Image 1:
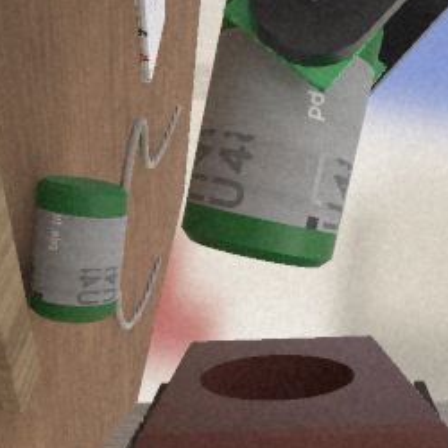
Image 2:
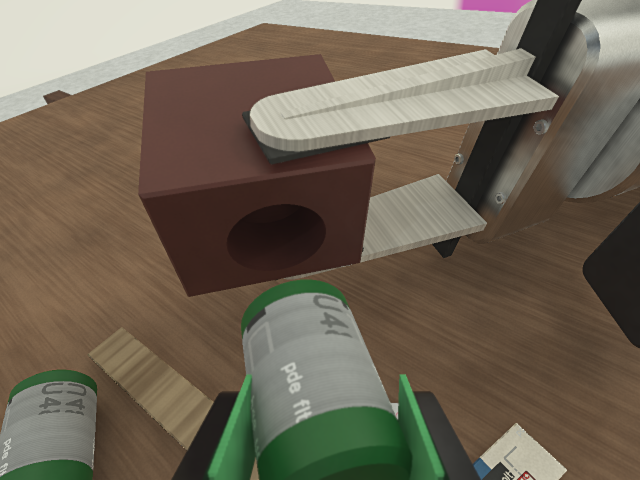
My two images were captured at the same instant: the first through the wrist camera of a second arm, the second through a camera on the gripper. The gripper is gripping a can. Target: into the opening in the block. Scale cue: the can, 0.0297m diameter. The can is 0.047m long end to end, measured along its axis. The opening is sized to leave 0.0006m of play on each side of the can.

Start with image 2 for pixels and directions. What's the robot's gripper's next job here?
Tilt the can's back end 13 deg farther from the camera, pivoting on its leading end. Shift the can 3.7 mm closer to the camera. Then slide it straight in.

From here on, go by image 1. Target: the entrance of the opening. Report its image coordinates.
(277, 374)

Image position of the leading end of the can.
(255, 252)

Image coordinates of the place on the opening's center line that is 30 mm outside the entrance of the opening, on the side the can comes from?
(273, 224)

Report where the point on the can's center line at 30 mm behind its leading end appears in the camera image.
(288, 98)

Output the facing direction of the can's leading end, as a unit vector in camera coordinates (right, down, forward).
[-0.22, 0.97, 0.10]

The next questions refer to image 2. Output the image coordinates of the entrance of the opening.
(277, 240)

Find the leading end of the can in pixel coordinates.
(294, 315)

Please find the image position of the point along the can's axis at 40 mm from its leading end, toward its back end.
(333, 461)

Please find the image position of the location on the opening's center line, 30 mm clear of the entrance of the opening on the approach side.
(297, 326)

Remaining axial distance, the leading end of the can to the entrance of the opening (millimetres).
24.7 mm

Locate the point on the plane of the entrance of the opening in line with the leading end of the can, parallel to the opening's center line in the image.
(278, 247)

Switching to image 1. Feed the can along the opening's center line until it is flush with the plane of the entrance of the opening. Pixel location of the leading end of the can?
(258, 375)

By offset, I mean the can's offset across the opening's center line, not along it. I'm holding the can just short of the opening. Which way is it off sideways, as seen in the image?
Left.
